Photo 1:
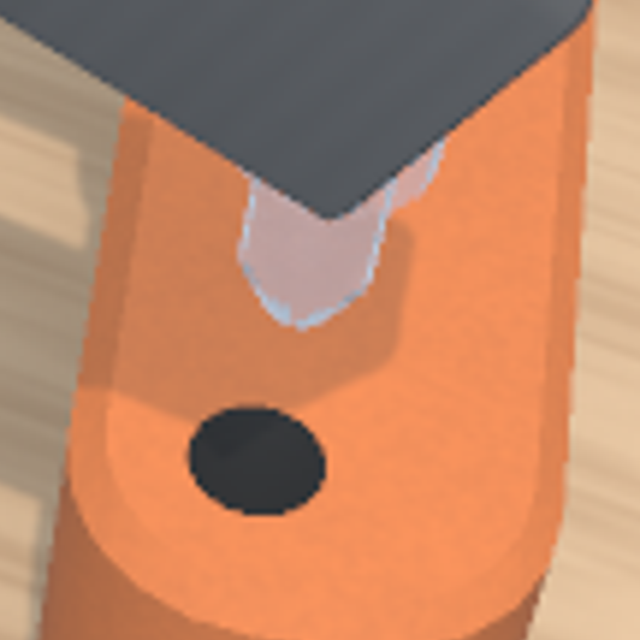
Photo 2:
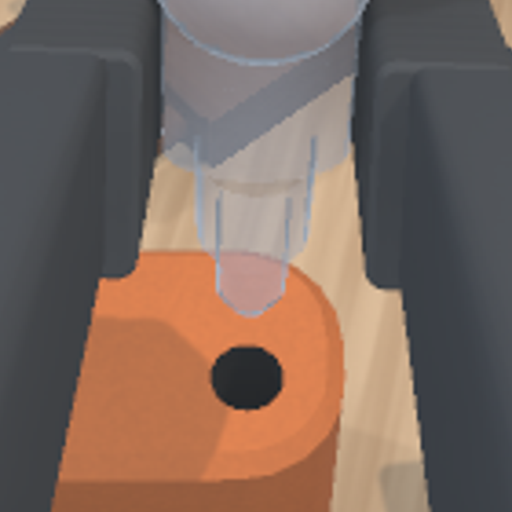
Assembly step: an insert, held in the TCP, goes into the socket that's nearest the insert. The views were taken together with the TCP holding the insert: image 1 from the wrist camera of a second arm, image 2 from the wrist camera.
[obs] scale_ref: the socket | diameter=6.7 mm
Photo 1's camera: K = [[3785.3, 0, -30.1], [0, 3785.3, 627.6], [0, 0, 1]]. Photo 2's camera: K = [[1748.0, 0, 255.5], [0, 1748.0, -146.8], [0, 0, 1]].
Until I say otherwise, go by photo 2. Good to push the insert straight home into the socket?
Yes. It's lined up and straight, so guide it straight in.
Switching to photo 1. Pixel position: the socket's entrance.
[257, 460]
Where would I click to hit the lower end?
[297, 301]
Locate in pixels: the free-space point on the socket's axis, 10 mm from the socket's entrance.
[286, 324]
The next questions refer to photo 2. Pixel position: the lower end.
[249, 301]
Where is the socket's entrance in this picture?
[247, 377]
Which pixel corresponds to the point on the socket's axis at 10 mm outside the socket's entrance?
[249, 314]
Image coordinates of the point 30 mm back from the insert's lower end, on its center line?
[258, 72]
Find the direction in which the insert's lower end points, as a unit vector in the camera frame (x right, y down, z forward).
[-0.03, 0.74, 0.67]
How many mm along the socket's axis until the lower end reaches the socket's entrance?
11.7 mm
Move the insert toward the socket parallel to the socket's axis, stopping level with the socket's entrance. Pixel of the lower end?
[246, 374]
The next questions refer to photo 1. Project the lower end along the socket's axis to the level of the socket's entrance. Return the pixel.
[262, 461]
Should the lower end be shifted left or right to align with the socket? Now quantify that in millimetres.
left, 0.3 mm
